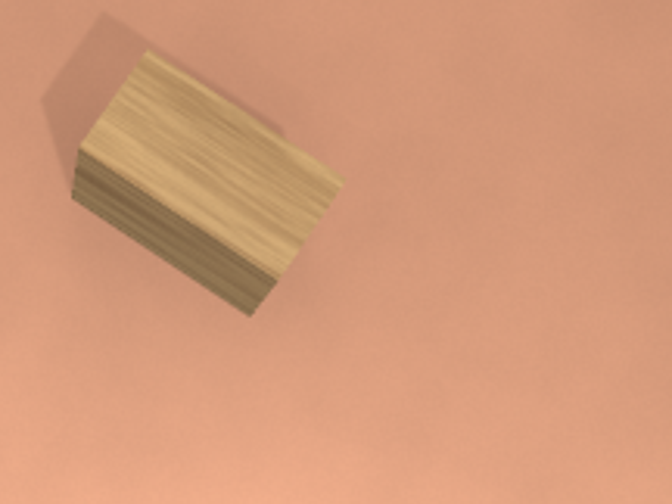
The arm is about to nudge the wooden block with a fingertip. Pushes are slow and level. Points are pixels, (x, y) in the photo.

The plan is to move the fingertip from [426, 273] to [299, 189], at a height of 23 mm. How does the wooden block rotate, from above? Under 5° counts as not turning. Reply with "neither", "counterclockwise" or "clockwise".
counterclockwise
